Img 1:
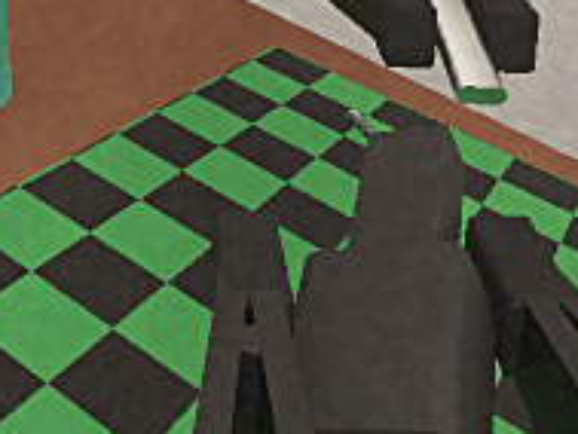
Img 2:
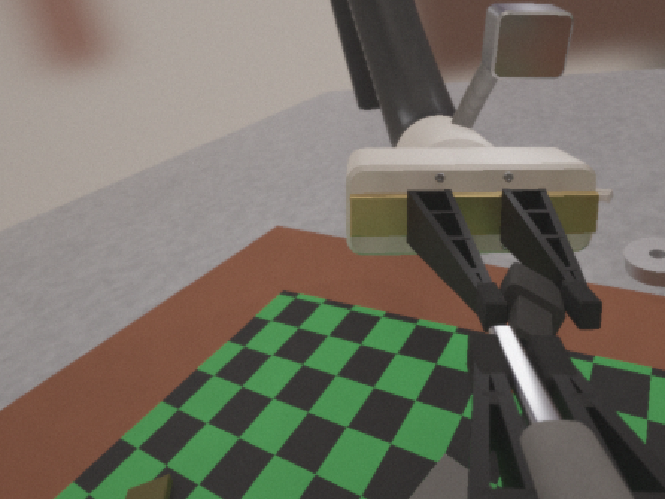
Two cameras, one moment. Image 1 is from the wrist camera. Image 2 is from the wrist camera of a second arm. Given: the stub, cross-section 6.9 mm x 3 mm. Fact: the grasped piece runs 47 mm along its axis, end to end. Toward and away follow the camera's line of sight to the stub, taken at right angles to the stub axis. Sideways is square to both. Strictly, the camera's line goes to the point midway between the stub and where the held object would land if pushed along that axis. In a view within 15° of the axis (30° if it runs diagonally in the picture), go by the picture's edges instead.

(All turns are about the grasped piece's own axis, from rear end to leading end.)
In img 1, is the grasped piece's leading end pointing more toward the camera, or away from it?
Away
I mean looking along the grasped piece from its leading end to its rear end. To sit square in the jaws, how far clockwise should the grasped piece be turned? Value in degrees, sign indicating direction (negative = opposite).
-26
